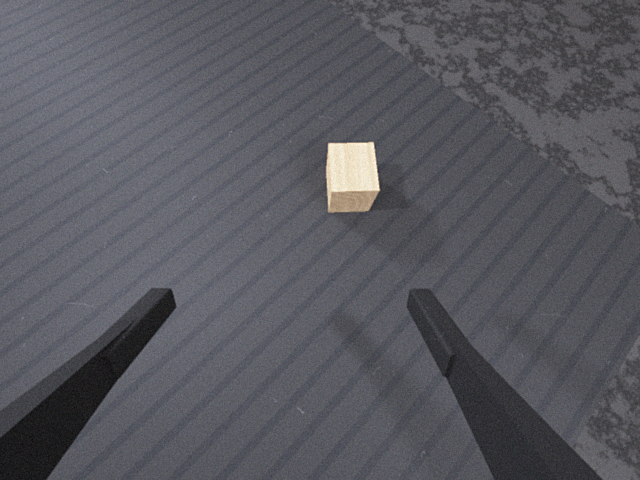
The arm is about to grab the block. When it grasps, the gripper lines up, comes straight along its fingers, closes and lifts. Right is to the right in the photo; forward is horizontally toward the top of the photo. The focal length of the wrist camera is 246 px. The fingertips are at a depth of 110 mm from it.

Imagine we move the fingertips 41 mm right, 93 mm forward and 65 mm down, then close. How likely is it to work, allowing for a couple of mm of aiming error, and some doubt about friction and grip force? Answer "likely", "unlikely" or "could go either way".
could go either way
